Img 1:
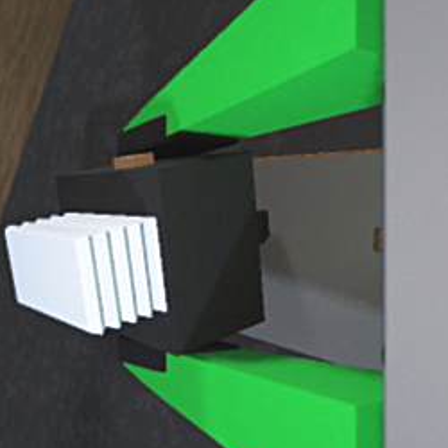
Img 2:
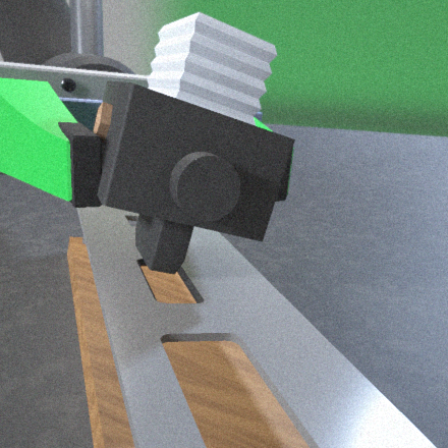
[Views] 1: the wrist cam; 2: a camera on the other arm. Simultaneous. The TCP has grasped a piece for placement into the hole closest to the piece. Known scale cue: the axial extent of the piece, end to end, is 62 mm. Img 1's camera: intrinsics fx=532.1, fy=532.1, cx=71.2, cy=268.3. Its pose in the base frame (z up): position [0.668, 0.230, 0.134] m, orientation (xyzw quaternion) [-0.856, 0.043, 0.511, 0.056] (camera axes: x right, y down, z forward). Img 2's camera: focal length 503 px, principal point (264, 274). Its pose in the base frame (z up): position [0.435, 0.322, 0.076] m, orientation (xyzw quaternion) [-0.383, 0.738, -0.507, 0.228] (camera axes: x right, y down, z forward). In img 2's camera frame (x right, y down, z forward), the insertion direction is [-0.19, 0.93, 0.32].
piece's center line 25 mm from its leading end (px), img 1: (167, 240)
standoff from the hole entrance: 2 mm
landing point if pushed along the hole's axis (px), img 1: (241, 221)
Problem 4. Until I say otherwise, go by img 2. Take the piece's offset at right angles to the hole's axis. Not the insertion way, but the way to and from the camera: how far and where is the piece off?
9 mm too far from the camera
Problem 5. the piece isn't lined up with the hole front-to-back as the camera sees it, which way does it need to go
forward, toward the camera
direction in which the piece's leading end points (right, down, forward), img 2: [-0.30, 0.93, 0.23]
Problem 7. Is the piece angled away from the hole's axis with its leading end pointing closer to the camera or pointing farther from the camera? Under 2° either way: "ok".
closer
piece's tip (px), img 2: (154, 259)
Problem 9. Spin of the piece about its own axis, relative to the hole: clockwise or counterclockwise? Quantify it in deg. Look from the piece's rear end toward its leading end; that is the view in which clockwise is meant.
0°
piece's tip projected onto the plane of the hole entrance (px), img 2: (153, 265)
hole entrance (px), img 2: (168, 279)
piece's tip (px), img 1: (236, 221)
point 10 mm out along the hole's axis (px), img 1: (191, 228)
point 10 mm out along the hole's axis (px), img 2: (172, 244)
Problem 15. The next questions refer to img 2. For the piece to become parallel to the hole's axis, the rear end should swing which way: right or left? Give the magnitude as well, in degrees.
8° left
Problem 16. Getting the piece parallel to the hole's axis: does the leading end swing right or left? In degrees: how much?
8° right
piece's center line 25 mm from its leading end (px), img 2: (176, 174)
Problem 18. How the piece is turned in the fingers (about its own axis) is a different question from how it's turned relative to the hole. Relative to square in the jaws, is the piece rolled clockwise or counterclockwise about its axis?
clockwise
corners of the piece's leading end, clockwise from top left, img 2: (135, 245), (158, 249), (175, 274), (149, 270)
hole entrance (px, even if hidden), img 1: (216, 226)
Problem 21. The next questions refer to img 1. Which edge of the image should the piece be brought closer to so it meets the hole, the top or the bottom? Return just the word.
bottom
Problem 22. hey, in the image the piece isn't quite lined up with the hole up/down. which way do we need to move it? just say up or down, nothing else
down
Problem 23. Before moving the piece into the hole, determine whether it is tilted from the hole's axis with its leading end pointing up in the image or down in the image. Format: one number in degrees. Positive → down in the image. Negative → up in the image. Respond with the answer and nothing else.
-9
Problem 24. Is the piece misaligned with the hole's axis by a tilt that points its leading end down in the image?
no
